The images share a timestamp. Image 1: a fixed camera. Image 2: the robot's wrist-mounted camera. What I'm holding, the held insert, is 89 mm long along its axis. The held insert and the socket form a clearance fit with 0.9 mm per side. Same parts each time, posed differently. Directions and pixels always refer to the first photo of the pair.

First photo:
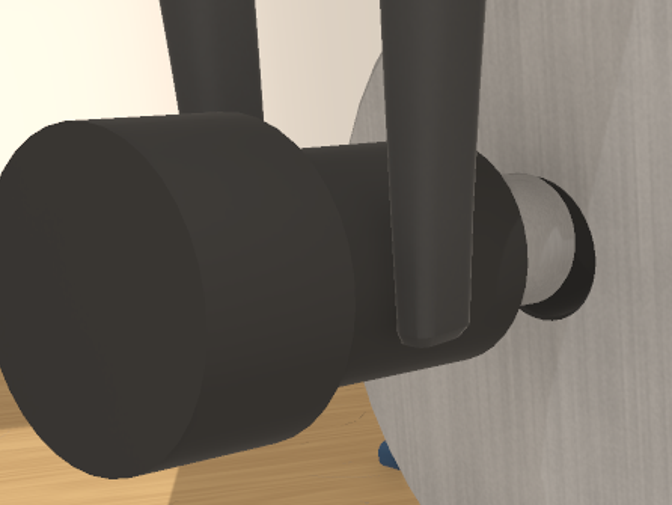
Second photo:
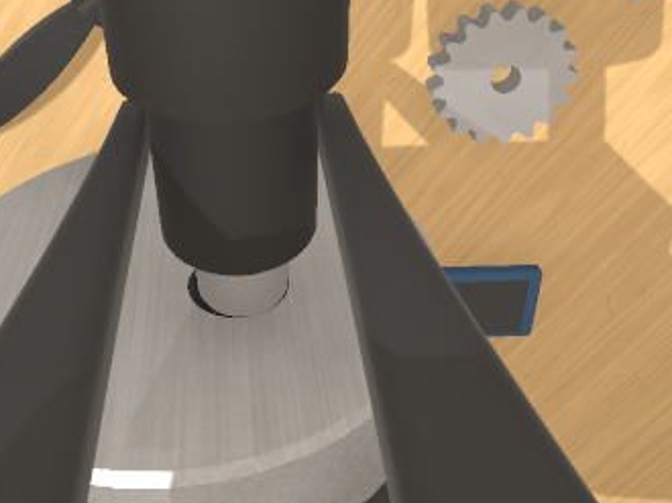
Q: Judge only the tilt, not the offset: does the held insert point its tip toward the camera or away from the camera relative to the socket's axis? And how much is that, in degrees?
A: away, 3°
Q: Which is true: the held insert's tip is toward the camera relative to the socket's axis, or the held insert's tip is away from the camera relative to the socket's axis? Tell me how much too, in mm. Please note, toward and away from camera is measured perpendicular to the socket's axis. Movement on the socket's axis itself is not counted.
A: 0 mm
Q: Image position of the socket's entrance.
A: [538, 248]

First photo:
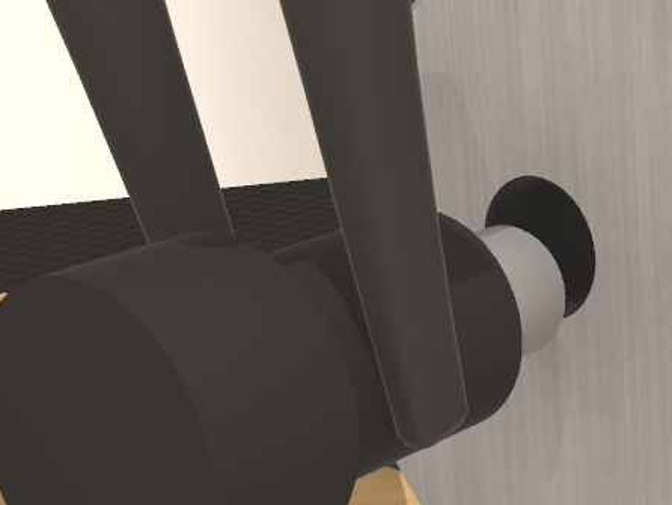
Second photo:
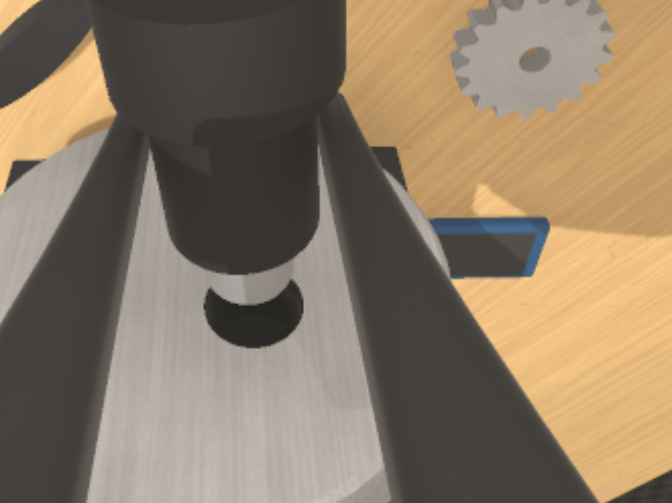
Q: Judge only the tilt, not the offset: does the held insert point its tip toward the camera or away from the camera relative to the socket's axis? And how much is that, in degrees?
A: away, 3°
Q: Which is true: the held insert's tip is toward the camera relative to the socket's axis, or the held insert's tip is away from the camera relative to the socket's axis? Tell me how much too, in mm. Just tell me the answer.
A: away, 1 mm
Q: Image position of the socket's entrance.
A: [538, 248]

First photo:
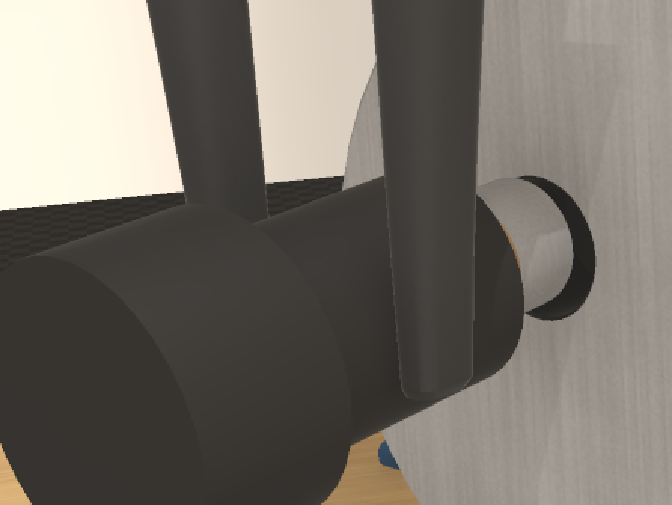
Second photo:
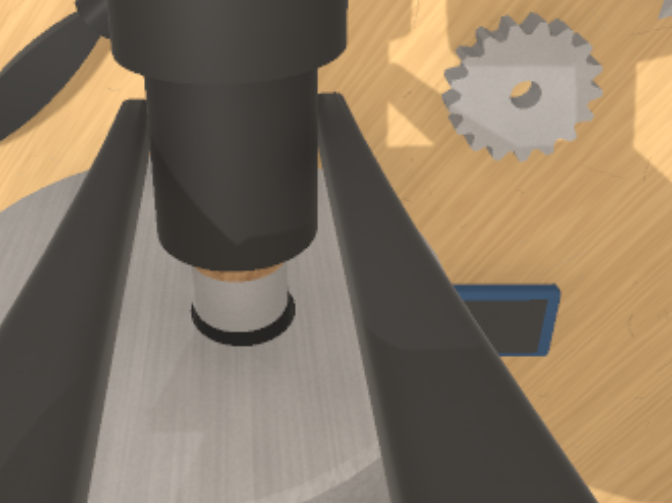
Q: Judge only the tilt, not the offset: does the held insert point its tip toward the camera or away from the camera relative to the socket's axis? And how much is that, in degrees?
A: toward, 1°
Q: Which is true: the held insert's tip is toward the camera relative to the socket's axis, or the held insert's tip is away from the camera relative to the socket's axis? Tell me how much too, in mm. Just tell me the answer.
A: toward, 1 mm
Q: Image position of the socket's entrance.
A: [538, 248]

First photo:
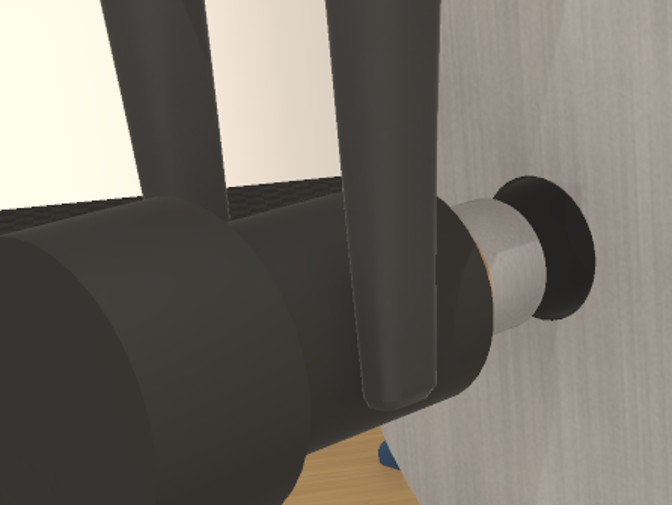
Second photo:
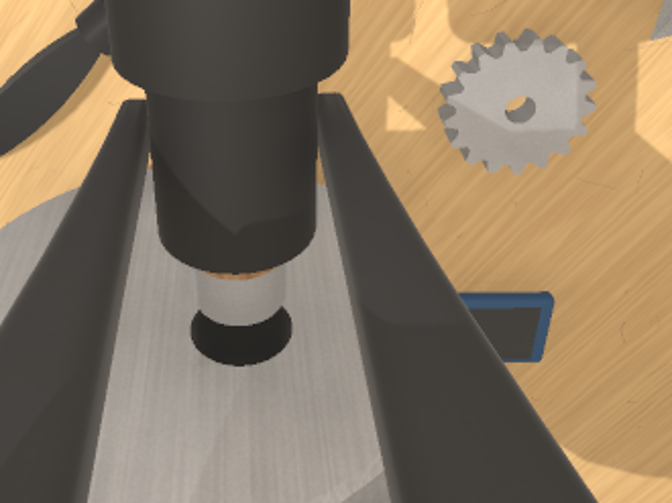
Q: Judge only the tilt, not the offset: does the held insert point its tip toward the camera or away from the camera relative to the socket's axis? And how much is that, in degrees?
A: 0°
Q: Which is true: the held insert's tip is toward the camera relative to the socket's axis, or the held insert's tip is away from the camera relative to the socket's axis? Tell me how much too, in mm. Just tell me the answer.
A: 0 mm
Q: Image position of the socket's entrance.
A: [538, 248]

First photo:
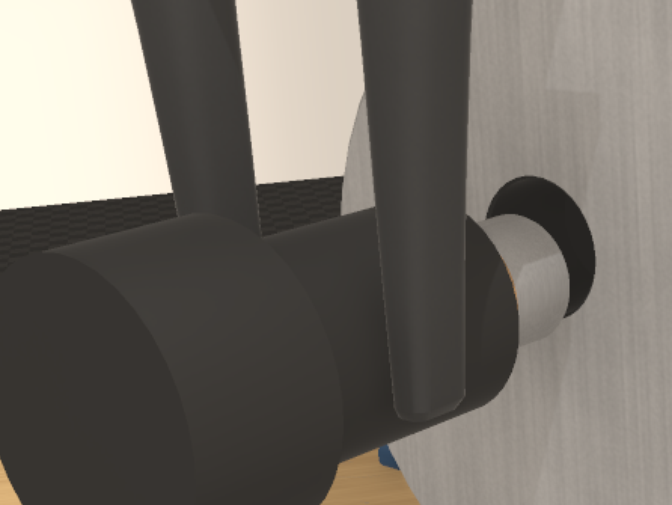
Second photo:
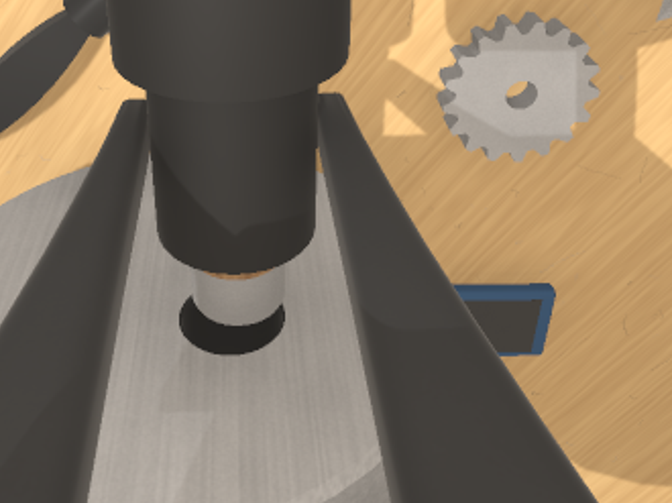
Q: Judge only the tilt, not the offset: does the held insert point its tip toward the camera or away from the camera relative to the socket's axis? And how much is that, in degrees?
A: 0°
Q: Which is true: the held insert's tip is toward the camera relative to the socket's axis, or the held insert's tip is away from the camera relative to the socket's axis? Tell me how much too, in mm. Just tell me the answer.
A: away, 3 mm
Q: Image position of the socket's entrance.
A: [538, 248]
